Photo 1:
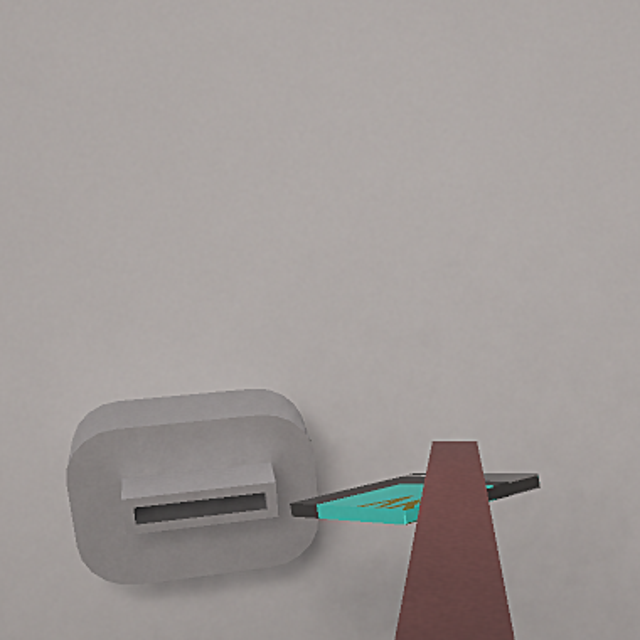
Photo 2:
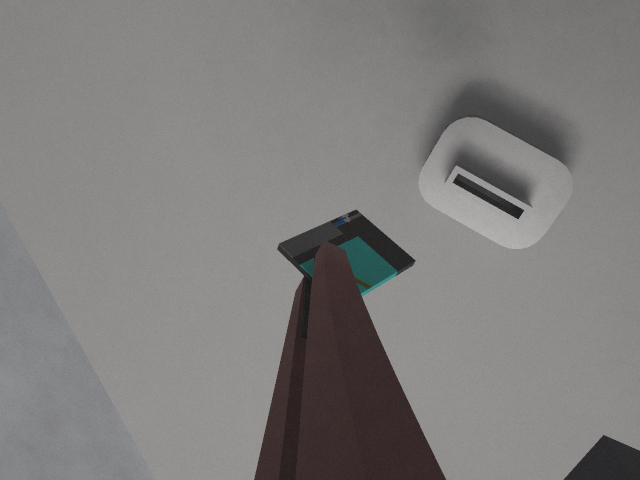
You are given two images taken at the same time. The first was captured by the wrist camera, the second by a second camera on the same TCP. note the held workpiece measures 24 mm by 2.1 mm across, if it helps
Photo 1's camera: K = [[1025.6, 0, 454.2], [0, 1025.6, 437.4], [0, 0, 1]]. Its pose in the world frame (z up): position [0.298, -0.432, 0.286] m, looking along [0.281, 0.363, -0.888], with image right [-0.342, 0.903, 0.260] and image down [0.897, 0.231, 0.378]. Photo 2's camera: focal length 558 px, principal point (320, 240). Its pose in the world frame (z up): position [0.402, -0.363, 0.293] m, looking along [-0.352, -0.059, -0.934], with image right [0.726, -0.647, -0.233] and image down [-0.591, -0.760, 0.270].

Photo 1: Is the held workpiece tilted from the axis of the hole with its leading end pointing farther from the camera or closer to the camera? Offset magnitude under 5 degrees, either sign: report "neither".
Farther
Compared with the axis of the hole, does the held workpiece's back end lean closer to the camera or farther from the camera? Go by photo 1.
Closer
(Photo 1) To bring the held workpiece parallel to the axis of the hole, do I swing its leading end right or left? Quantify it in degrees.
25 degrees right
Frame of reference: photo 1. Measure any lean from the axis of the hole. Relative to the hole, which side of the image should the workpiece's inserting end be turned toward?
Right
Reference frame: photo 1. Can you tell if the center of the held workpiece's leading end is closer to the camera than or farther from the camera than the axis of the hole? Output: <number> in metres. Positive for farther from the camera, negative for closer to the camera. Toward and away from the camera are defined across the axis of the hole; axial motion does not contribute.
-0.0155
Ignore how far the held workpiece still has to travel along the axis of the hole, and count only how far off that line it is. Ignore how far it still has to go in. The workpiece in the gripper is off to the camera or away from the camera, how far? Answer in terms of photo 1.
To the camera, 15.5 mm.
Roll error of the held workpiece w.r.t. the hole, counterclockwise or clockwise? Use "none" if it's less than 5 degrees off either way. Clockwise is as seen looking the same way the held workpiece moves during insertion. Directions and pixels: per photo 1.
none
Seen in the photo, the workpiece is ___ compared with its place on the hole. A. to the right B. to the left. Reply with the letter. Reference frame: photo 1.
A
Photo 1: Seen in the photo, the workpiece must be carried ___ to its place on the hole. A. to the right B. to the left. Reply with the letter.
B
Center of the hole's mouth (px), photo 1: (201, 508)
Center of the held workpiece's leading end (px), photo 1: (355, 493)
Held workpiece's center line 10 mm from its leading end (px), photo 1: (388, 495)
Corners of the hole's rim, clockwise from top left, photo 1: (133, 507), (266, 492), (267, 509), (135, 524)
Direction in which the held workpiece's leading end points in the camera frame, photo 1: [-0.59, 0.03, 0.80]
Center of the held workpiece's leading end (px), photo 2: (384, 236)
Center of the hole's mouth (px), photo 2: (488, 196)
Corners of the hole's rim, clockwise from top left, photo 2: (458, 173), (524, 210), (518, 219), (452, 182)
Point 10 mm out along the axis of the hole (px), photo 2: (489, 202)
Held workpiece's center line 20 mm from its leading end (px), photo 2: (338, 260)
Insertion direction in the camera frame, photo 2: [0.23, -0.27, 0.93]
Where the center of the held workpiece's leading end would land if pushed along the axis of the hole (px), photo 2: (398, 207)
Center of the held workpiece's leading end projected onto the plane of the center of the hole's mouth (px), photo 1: (320, 407)
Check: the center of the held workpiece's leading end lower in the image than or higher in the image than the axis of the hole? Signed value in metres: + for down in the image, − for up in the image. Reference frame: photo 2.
0.0054
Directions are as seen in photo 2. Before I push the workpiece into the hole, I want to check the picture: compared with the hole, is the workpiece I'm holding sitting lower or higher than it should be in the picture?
lower
